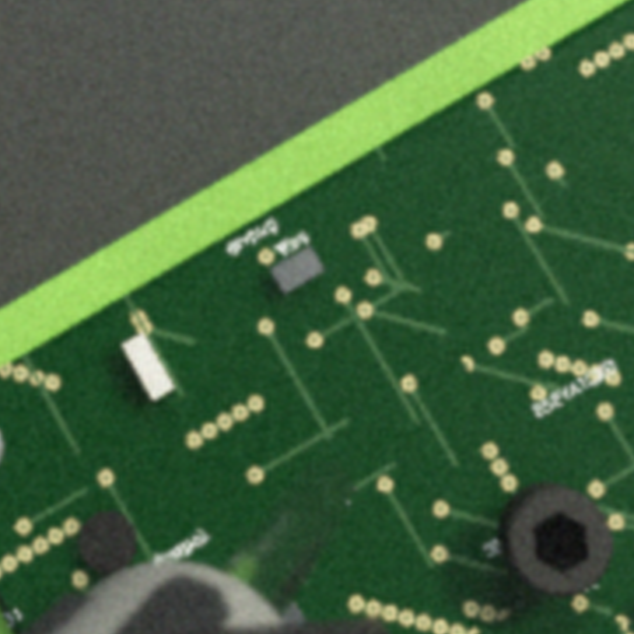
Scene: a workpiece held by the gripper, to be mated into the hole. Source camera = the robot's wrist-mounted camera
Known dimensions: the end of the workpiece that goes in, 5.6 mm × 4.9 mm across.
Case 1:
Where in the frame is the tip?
[327, 487]
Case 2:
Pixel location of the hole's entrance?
[560, 542]
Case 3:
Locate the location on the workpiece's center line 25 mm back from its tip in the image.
[290, 539]
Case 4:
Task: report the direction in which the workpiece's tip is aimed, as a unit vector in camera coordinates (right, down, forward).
[0.23, 0.10, 0.97]
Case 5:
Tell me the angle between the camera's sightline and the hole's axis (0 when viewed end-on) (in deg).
10
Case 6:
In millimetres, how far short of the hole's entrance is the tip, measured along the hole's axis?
Unclear when looking along the axis: roughly 8 to 34 mm. A side view would settle it.
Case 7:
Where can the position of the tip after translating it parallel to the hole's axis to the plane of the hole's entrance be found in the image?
[317, 473]
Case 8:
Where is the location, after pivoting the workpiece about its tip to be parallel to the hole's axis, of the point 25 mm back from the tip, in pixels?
[345, 514]
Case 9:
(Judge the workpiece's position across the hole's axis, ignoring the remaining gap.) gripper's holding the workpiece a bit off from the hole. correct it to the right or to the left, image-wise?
to the right
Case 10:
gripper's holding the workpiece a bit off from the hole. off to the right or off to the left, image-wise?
to the left
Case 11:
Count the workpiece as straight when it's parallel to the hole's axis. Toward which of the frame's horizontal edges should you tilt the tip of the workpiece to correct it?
Toward the bottom edge
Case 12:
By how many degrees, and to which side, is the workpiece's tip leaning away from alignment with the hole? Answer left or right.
10 degrees, right
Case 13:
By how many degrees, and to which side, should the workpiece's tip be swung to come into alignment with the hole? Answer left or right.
10 degrees, left
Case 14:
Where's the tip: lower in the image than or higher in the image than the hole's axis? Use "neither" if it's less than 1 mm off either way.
higher
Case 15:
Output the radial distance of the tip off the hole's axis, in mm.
24.4
